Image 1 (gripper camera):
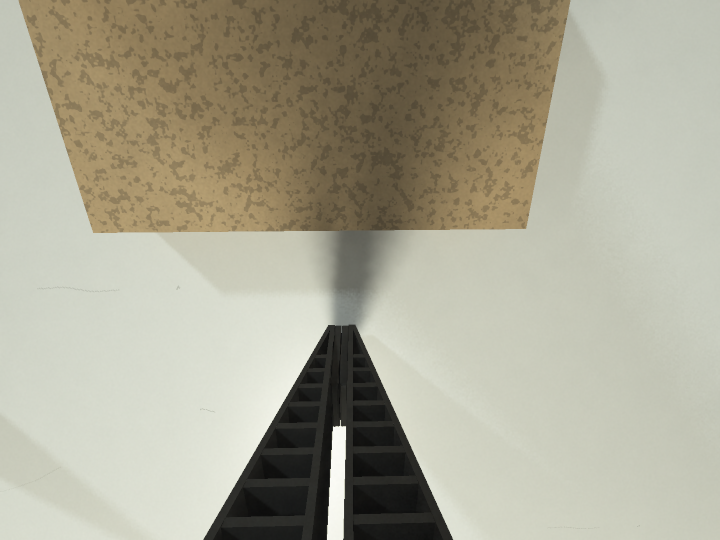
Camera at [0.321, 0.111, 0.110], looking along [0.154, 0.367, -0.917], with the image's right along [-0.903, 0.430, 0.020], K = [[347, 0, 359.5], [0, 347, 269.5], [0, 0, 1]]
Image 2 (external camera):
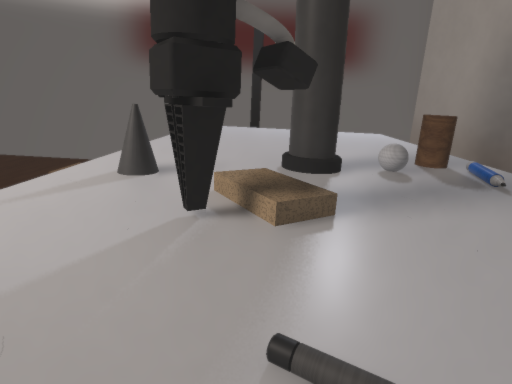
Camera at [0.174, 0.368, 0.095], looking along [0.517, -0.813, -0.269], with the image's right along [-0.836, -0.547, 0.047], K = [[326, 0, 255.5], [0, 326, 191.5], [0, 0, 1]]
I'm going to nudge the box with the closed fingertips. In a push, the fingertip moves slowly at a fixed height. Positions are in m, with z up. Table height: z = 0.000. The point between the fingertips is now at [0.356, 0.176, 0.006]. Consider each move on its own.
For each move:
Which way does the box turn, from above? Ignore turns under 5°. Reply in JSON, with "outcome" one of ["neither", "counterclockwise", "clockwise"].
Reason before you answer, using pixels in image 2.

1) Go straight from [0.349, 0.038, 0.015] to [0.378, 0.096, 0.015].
Center of mass: [269, 191]
Path: [282, 173] to [232, 177]
Looking along the push, its line passes 0.046 m right of the center of mass.
Pushing on the right turns it counterclockwise.
Answer: {"outcome": "counterclockwise"}

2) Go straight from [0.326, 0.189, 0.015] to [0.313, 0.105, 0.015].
Center of mass: [269, 191]
Path: [212, 208] to [281, 190]
Looking along the push, its line passes 0.016 m right of the center of mass.
Pushing on the right turns it counterclockwise.
Answer: {"outcome": "counterclockwise"}

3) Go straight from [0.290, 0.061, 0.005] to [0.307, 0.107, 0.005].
Center of mass: [269, 191]
Path: [321, 195] to [285, 202]
Looking along the push, its line passes 0.022 m left of the center of mass.
Pushing on the left turns it clockwise.
Answer: {"outcome": "clockwise"}

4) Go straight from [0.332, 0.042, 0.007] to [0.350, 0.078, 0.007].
Center of mass: [269, 191]
Path: [292, 183] to [263, 186]
Looking along the push, its line passes 0.029 m right of the center of mass.
Pushing on the right turns it counterclockwise.
Answer: {"outcome": "counterclockwise"}

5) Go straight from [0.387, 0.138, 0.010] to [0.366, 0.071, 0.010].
Center of mass: [269, 191]
Path: [198, 188] to [254, 180]
Looking along the push, its line passes 0.045 m left of the center of mass.
Pushing on the left turns it clockwise.
Answer: {"outcome": "clockwise"}
